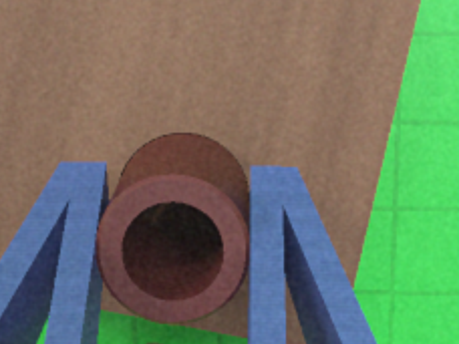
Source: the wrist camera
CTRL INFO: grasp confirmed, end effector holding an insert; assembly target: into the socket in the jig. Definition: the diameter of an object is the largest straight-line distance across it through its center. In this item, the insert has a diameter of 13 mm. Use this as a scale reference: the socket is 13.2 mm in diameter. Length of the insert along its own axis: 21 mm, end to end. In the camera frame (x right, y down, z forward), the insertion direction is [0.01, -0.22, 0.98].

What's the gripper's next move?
It's lined up and straight, so slide it straight in.
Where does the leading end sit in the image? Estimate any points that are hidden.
[183, 197]
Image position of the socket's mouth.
[183, 197]
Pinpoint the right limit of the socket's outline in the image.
[249, 198]
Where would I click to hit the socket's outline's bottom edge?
[183, 261]
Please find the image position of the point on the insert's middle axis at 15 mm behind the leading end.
[176, 234]
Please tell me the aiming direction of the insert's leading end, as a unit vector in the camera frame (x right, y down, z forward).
[0.01, -0.22, 0.98]
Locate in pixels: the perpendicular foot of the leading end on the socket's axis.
[183, 198]
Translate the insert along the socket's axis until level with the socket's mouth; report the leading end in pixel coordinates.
[183, 197]
